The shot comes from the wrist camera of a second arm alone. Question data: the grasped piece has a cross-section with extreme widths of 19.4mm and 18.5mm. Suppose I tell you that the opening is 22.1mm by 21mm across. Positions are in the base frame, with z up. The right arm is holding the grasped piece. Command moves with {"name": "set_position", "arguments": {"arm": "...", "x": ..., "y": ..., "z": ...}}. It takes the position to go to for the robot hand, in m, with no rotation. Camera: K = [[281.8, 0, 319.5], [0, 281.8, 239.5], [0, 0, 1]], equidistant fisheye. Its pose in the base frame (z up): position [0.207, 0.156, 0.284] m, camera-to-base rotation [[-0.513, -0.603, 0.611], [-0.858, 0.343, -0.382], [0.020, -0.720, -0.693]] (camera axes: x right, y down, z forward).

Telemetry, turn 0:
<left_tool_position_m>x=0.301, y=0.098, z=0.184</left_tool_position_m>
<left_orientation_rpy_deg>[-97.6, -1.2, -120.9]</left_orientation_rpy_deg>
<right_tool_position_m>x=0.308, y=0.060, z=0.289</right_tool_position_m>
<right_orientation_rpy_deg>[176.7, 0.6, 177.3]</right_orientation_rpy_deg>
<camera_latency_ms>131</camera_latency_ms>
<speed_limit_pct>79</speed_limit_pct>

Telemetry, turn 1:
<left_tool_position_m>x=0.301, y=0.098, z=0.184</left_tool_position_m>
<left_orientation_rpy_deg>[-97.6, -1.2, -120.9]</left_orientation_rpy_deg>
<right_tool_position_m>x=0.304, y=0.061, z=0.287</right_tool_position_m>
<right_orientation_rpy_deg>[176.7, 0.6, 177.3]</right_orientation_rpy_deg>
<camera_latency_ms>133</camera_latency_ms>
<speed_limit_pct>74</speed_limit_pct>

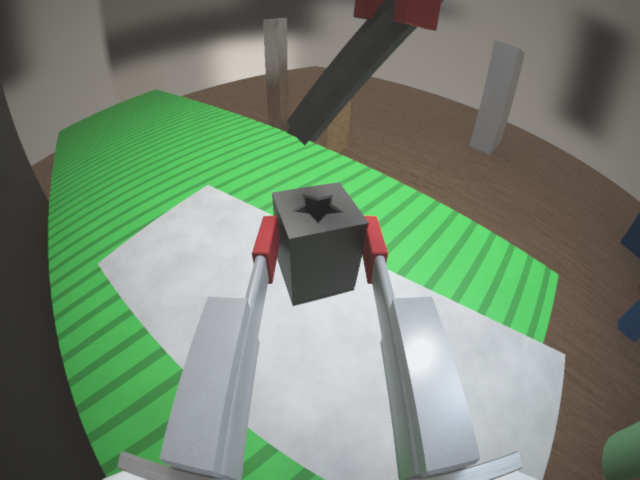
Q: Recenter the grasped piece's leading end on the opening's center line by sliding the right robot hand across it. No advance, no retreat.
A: {"name": "set_position", "arguments": {"arm": "right", "x": 0.272, "y": 0.067, "z": 0.287}}
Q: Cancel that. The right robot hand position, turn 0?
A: x=0.308, y=0.060, z=0.289
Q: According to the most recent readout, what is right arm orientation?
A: [176.7, 0.6, 177.3]
